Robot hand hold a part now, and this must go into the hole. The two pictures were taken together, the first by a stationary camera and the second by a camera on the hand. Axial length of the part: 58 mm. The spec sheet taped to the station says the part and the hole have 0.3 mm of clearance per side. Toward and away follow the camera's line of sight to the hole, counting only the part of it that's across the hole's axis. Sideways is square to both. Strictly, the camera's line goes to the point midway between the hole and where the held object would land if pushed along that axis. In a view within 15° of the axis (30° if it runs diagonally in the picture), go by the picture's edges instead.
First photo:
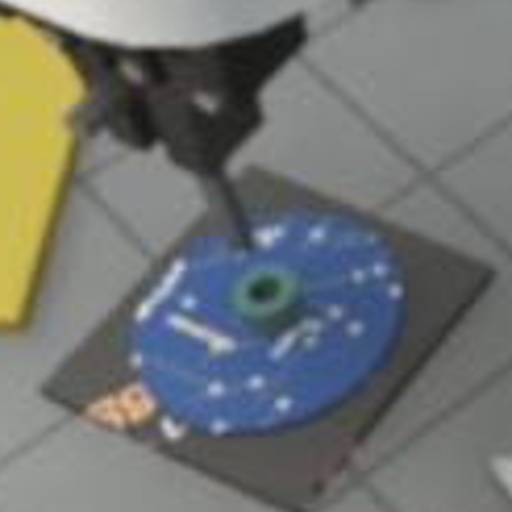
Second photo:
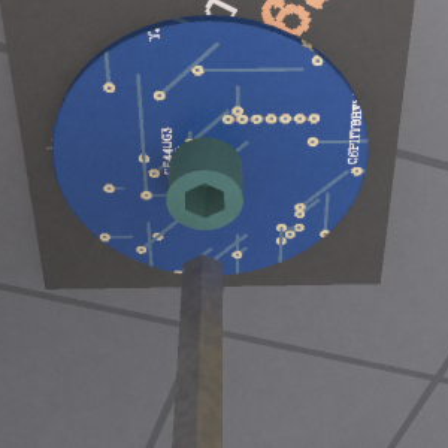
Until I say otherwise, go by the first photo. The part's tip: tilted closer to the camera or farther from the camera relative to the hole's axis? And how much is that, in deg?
0°
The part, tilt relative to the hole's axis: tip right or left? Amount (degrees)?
0°
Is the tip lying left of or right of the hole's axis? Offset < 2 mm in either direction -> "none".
none
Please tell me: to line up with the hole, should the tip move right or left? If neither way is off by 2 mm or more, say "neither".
neither
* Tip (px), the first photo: (242, 245)
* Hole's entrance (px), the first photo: (264, 289)
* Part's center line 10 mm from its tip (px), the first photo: (227, 212)
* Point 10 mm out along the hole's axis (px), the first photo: (251, 258)
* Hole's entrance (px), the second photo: (204, 200)
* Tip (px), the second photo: (203, 269)
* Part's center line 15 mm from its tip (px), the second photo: (200, 359)
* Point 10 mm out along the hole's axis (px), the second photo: (203, 247)
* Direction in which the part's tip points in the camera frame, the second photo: [-0.03, -0.49, 0.87]
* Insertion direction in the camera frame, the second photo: [-0.03, -0.49, 0.87]
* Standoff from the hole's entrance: 15 mm
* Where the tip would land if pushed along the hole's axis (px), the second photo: (205, 197)
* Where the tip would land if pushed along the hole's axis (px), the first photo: (262, 292)
